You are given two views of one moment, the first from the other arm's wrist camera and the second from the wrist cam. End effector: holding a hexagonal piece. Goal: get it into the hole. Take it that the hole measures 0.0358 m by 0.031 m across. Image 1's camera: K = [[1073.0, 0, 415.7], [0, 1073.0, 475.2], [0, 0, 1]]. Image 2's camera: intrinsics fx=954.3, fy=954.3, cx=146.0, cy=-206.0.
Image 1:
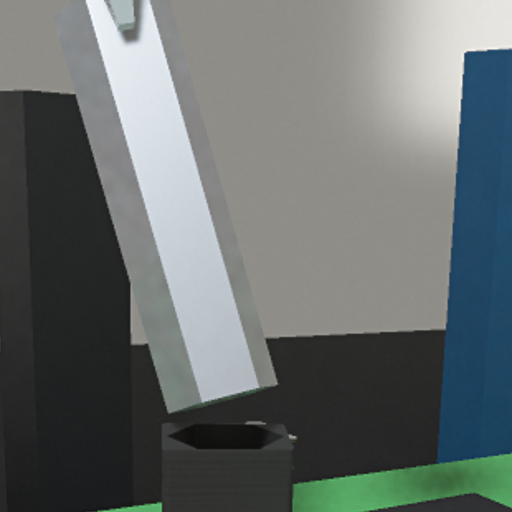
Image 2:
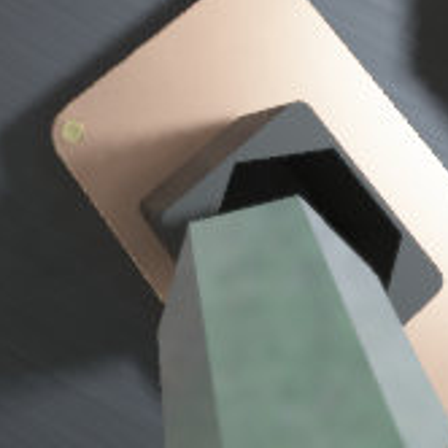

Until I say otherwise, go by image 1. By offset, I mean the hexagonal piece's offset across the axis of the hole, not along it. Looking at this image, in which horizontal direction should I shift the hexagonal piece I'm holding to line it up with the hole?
To the right.

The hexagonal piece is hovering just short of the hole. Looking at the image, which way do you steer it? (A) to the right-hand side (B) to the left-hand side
A

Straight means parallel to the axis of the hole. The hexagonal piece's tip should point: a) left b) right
a

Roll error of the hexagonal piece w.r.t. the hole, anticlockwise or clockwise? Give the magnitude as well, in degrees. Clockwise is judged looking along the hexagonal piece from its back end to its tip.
6.9° anticlockwise

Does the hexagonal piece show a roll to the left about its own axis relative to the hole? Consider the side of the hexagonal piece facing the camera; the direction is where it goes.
no

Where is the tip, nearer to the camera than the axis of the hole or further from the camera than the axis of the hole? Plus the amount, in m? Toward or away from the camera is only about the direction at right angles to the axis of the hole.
0.010 m further

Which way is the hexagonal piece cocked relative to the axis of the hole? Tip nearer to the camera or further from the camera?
nearer

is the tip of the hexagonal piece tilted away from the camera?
no
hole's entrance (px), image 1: (226, 436)
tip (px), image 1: (224, 398)
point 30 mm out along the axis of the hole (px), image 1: (227, 338)
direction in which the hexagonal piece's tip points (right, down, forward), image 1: [0.26, 0.96, 0.08]
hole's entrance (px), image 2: (301, 251)
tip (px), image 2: (267, 303)
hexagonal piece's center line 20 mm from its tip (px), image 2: (289, 383)
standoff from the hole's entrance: 0.009 m
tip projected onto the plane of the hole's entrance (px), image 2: (256, 295)
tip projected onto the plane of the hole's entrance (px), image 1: (223, 427)

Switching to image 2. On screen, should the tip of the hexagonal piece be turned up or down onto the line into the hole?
down

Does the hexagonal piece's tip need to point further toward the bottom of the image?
Yes
